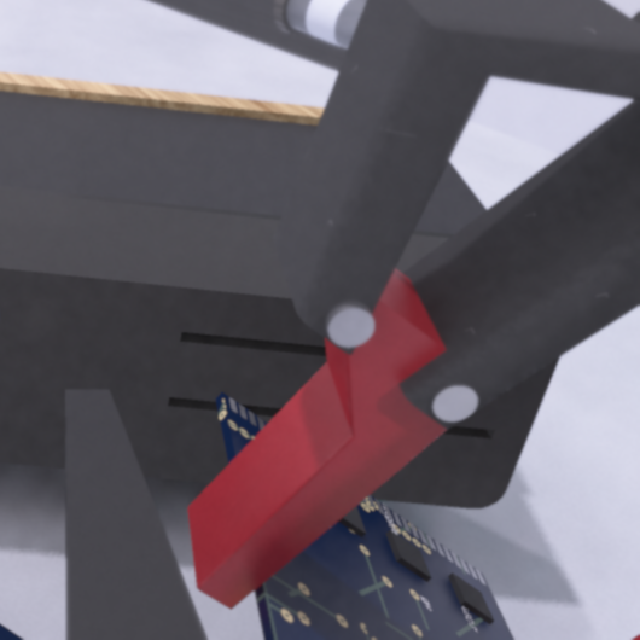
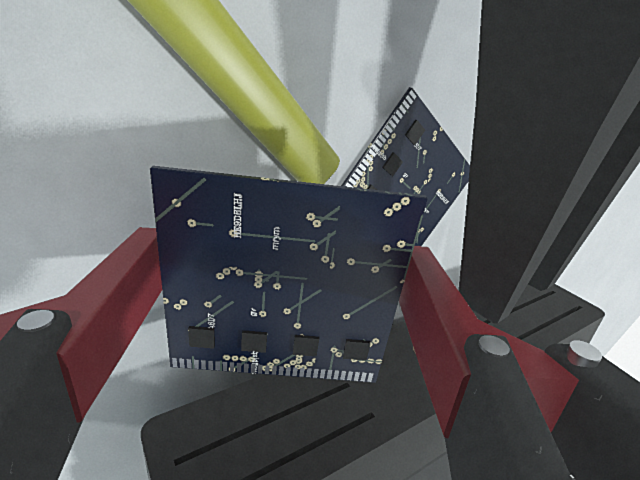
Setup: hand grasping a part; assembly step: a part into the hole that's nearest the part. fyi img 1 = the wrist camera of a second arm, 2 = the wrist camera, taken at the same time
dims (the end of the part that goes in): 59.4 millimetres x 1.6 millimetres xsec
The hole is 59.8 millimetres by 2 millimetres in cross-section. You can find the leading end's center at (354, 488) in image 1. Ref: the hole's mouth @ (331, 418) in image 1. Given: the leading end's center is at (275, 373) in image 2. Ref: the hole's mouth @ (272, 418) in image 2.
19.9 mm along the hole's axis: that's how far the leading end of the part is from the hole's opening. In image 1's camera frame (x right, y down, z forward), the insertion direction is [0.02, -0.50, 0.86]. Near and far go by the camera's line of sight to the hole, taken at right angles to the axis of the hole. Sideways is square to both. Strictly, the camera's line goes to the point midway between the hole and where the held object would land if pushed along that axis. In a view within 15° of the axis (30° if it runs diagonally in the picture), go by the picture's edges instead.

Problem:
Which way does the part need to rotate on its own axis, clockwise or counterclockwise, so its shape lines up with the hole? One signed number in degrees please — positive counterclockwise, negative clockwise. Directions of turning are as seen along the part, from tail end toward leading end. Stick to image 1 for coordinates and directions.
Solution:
31
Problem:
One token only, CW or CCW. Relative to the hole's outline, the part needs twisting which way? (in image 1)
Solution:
CCW
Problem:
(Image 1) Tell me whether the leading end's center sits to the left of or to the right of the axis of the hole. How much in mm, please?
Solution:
0 mm
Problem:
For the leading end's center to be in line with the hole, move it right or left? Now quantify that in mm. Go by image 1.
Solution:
0 mm
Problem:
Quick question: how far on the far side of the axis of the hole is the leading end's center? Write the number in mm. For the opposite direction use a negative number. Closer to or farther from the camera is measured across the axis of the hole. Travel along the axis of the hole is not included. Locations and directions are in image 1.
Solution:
0
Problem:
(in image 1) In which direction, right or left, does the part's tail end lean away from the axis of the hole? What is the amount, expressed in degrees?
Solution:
right, 1 deg
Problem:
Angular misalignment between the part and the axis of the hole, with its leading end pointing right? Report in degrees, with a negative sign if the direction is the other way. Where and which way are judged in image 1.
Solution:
-1
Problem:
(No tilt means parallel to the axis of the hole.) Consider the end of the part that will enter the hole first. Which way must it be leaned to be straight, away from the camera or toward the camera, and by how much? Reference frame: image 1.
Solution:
Toward the camera, 2°
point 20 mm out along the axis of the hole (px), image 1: (355, 488)
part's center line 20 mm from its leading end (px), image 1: (384, 570)
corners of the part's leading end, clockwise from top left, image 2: (175, 363), (371, 378), (372, 382), (173, 367)
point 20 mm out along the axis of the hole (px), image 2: (274, 373)
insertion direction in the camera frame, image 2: [-0.09, 0.88, 0.47]
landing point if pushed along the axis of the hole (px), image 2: (272, 418)
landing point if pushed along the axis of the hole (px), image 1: (331, 418)
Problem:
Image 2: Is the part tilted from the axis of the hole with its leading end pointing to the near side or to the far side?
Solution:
far side
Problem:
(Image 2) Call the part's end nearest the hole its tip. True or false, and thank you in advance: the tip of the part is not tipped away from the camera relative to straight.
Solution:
False
